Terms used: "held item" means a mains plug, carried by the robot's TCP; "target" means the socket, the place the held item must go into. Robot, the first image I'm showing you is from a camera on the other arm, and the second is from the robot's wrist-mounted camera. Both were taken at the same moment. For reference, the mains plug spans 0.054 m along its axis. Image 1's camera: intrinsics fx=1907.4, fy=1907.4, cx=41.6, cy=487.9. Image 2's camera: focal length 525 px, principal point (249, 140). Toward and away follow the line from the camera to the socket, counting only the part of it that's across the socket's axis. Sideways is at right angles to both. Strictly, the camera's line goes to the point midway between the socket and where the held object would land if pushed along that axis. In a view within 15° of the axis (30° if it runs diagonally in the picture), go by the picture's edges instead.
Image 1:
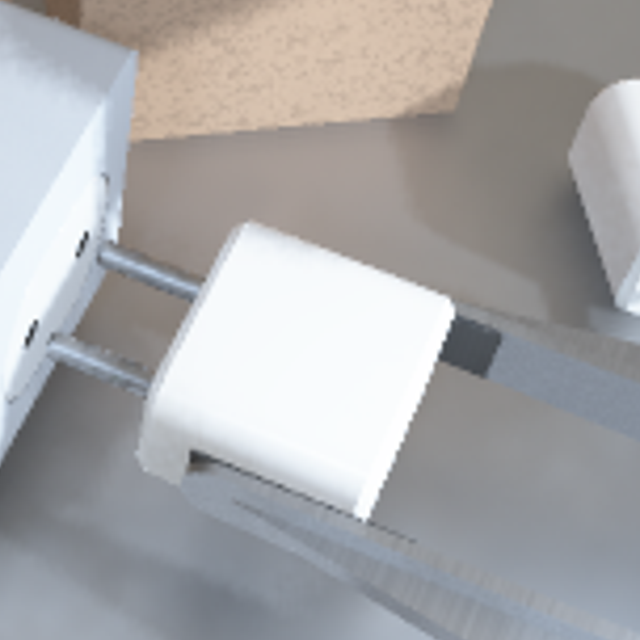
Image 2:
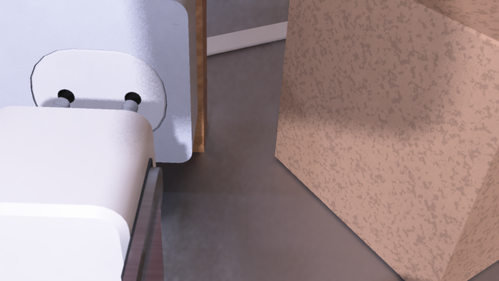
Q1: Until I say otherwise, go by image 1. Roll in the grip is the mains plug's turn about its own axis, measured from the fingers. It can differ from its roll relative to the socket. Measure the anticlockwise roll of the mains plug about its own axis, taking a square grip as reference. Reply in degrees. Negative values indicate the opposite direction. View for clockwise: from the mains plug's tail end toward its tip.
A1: 0
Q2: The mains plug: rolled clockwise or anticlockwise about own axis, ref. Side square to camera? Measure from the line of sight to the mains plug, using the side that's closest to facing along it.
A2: clockwise
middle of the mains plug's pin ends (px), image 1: (76, 296)
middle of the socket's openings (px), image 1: (56, 288)
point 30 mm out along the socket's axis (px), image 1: (236, 361)
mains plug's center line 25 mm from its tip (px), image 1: (226, 357)
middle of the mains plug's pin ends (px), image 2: (96, 104)
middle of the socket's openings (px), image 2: (99, 97)
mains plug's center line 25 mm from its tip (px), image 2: (72, 161)
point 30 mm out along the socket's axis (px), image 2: (71, 166)
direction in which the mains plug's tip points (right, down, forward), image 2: [0.00, -0.61, 0.79]
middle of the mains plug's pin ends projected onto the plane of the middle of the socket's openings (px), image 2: (99, 97)
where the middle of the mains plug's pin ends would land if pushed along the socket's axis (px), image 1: (56, 288)
